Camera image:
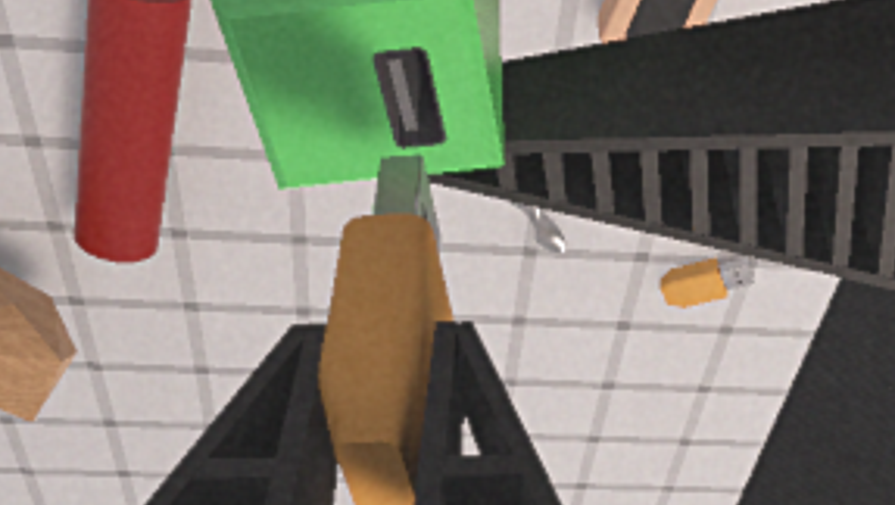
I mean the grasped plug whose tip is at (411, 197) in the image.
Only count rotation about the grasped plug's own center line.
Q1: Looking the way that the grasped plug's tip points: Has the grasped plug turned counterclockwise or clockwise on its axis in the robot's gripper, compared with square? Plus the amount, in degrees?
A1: counterclockwise, 4.7°

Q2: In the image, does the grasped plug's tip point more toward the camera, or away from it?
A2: away

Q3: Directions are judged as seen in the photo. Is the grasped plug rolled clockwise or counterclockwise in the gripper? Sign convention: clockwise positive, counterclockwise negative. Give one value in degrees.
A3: -4.7
